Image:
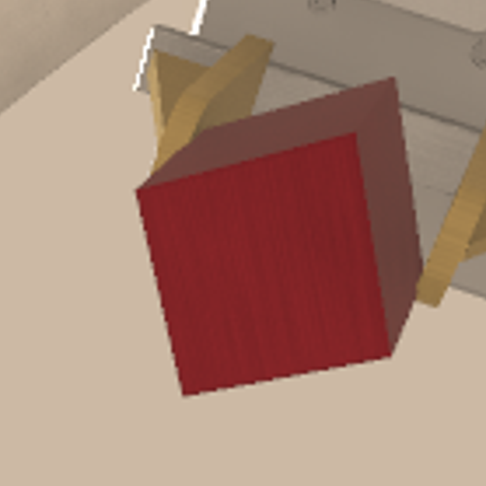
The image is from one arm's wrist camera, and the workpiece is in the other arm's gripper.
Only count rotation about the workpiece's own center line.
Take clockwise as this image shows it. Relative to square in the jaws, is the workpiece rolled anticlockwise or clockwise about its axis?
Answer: Anticlockwise

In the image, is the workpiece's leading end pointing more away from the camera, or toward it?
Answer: Toward

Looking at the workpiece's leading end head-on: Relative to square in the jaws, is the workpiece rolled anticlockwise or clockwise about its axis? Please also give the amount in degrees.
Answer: Anticlockwise, 31.6°

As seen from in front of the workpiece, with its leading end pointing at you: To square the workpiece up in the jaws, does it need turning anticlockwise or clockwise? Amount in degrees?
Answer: Clockwise, 31.6°

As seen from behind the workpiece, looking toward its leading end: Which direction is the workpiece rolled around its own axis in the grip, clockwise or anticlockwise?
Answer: Clockwise
